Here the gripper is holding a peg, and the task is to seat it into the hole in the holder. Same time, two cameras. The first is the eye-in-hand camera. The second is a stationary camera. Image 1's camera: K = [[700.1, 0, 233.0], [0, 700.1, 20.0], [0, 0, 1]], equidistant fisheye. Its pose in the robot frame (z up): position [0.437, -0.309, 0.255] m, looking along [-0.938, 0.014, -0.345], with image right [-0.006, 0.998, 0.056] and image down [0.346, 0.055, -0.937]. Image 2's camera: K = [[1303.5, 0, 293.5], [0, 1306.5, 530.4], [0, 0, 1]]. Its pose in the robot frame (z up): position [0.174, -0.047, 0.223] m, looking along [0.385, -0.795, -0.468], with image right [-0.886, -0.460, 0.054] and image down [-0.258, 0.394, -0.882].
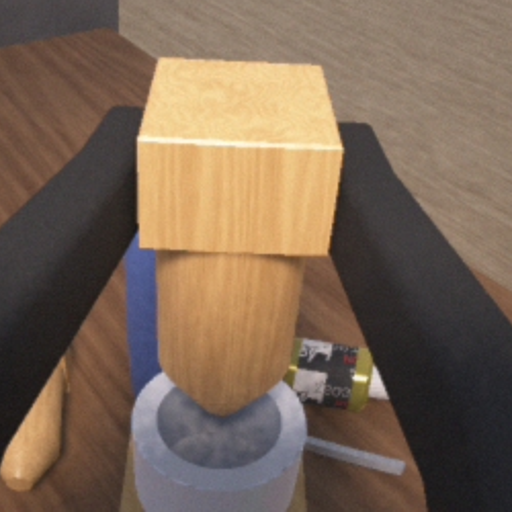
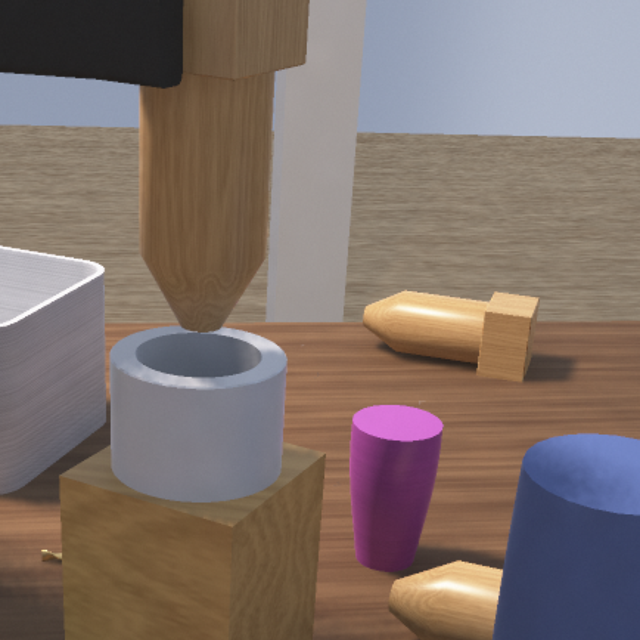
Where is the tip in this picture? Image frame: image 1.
[221, 399]
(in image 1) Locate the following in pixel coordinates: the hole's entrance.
[219, 419]
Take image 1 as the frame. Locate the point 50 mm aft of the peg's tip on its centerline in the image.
[231, 241]
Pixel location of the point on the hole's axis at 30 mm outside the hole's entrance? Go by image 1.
[225, 338]
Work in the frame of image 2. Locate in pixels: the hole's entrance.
[198, 354]
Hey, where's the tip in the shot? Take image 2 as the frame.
[201, 325]
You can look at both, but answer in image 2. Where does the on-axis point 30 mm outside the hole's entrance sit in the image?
[201, 232]
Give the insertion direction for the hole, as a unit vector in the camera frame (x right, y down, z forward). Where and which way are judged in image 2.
[-0.05, 0.88, 0.47]
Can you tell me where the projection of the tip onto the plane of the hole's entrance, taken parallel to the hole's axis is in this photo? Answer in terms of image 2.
[200, 354]
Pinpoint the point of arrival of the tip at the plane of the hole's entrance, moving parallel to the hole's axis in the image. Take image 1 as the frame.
[219, 417]
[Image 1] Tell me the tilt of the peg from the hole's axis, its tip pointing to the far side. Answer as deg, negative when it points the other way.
0
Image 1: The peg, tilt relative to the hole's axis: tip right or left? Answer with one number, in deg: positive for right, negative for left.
0
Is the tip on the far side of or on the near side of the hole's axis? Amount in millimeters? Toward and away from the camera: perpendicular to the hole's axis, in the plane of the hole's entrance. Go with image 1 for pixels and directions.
far side, 1 mm
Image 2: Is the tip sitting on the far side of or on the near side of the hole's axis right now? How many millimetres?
0 mm
